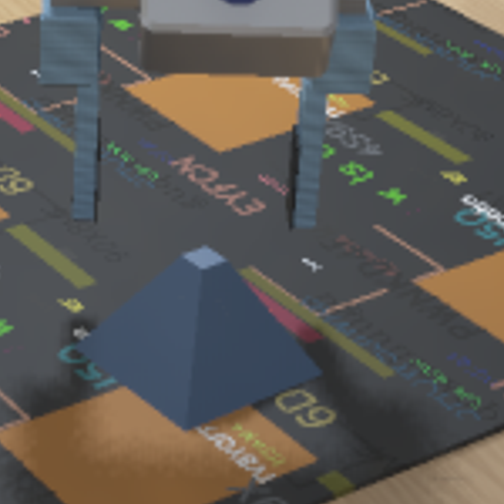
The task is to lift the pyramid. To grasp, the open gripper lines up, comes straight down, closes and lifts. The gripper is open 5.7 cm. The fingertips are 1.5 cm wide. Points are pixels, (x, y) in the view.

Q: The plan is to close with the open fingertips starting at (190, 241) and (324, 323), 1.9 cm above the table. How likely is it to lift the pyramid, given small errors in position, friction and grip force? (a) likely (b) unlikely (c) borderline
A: c
